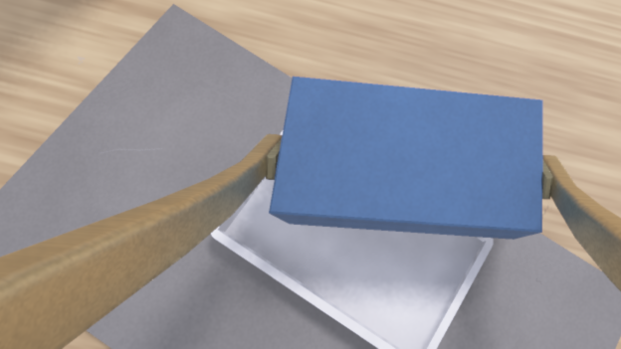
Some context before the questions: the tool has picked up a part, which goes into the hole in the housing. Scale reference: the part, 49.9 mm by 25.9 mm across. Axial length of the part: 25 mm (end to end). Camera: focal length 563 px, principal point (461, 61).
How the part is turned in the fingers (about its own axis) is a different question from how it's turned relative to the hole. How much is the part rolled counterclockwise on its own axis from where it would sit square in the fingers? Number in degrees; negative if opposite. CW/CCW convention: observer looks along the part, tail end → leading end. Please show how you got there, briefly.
Across its leading end, its midline runs from (299, 165) to (514, 182)
Square in the fingers, that would run from (299, 165) to (514, 182)
So it's rolled about 0°
Answer: 0
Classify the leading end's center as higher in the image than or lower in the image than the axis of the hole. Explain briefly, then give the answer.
Leading end at (409, 173), hole at (354, 235)
Gap along the axis ≈ 7.6 mm
Pushed straight in, it lands at (408, 179)
Its miss has a component of 56.5 px up in the image
Scale that way ≈ 4.3 px/mm
Offset = 56.5 / 4.3 = 13.1 mm
Answer: higher
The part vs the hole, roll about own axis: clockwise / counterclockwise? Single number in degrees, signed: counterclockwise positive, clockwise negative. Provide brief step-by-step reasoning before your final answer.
Across its leading end, its midline runs from (299, 165) to (514, 182)
Matched to the hole, that would run from (319, 116) to (501, 232)
So it's rolled about 28° counterclockwise
Answer: 28
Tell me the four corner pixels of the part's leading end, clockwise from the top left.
(307, 110), (515, 128), (513, 239), (289, 224)
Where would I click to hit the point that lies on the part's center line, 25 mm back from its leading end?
(415, 152)
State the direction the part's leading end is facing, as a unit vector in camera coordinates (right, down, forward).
[-0.13, 0.35, 0.93]
